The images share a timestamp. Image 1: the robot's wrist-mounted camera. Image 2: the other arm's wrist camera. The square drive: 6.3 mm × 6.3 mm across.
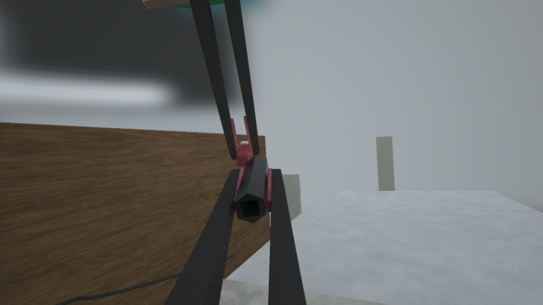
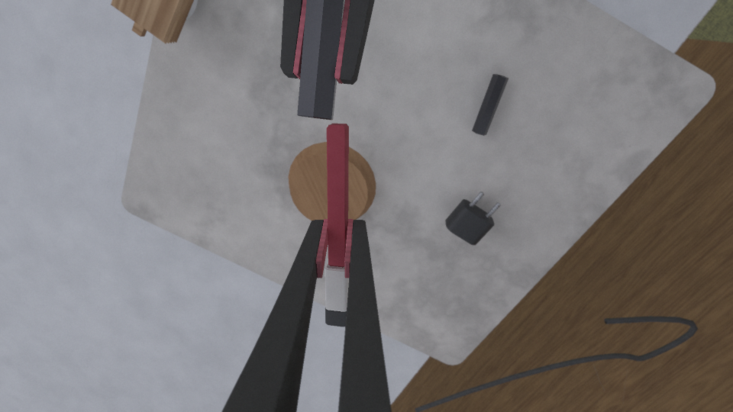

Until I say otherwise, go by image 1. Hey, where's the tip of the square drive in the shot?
(242, 160)
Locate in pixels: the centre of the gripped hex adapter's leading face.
(257, 166)
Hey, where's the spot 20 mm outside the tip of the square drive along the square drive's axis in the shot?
(240, 167)
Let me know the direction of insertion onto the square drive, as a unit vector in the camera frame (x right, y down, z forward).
[-0.06, -0.14, 0.99]
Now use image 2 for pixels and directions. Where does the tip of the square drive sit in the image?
(337, 124)
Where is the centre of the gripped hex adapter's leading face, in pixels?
(315, 118)
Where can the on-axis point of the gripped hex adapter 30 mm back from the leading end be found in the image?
(324, 24)
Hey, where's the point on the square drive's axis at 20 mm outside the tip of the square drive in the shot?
(337, 59)
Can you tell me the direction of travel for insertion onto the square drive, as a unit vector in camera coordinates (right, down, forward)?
[-0.02, 0.94, 0.34]
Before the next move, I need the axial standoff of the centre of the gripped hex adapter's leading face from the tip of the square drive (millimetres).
1.3 mm
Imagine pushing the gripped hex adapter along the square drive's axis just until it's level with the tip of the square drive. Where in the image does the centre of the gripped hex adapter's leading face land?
(315, 122)
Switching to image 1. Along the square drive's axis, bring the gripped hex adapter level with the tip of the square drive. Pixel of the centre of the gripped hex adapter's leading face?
(257, 165)
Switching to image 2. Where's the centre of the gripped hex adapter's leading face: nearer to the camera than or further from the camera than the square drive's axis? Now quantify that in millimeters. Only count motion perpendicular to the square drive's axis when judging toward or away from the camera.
further, 5.0 mm
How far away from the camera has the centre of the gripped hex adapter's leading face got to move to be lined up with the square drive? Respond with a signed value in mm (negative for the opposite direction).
-5.0
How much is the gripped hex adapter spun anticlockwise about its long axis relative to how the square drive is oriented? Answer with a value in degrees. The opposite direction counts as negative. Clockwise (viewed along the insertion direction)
9.3
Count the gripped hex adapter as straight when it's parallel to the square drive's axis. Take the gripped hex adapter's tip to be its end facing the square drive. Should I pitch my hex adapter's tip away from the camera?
Yes.
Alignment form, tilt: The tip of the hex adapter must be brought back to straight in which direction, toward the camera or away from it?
The tip must be brought back 7.7° away from the camera.
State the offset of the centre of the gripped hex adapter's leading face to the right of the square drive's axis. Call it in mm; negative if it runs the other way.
-7.4
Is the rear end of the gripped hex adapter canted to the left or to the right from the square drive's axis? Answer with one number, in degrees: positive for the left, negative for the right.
-6.4
